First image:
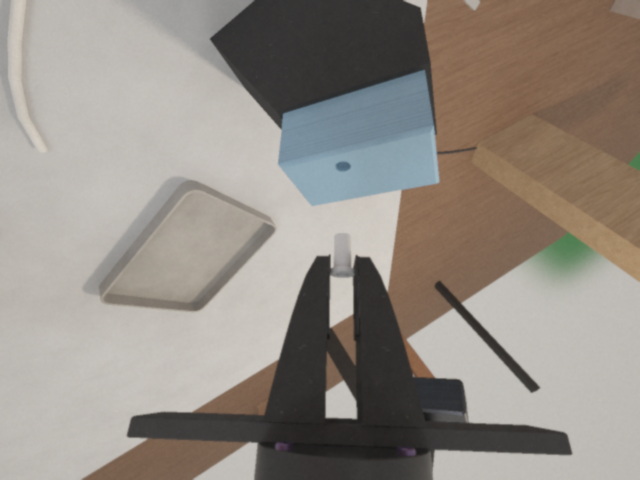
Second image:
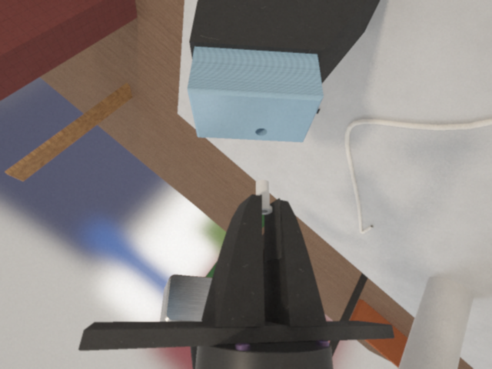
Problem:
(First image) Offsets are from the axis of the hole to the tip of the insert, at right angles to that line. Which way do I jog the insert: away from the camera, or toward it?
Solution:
toward

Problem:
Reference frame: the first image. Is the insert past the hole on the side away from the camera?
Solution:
Yes
